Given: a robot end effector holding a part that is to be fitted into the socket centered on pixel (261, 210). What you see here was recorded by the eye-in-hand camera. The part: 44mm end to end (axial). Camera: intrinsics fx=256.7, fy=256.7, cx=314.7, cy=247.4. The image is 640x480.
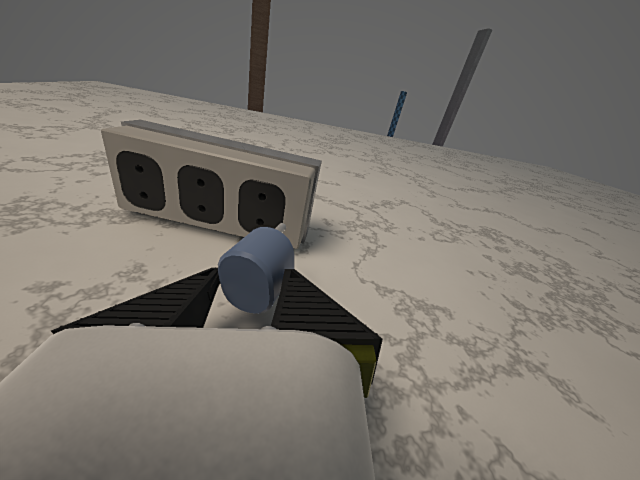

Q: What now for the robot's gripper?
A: Tilt the part's back end 8.9° right and 2.4° down in the image, pivoting on its tip. Roll it 9.9° clockwise, as seen from its back end. Move the part 24 mm left and 4 mm up in the image. Then push it straight in.
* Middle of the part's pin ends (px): (283, 241)
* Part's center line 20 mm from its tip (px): (268, 258)
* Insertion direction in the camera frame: [0.13, -0.50, 0.86]
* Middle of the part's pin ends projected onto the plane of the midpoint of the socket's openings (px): (295, 217)
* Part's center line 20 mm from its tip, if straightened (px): (274, 260)
